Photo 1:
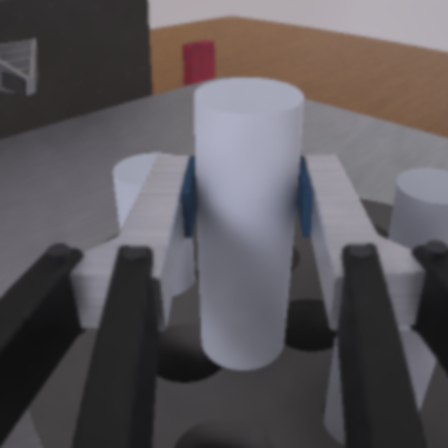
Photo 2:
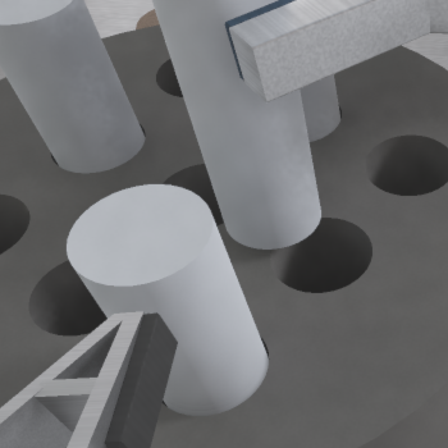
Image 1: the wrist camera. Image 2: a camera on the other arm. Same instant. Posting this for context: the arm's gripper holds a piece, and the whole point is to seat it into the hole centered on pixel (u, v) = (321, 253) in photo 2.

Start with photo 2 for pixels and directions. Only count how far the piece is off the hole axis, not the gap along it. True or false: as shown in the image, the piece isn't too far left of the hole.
False

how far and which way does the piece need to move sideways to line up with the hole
11 mm right

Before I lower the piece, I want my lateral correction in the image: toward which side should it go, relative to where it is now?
The right.

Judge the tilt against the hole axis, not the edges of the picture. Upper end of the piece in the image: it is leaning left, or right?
right

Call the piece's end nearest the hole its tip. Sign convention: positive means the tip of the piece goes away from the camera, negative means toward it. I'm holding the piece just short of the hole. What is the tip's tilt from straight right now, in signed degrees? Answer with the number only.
-2

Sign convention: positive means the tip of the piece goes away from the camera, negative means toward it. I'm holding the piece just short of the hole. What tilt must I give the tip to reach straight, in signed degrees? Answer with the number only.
2

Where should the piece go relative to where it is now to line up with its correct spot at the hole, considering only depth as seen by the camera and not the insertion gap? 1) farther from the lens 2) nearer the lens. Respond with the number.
2

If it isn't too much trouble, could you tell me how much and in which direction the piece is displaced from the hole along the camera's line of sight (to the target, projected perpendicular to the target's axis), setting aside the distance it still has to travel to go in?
16 mm away from the camera
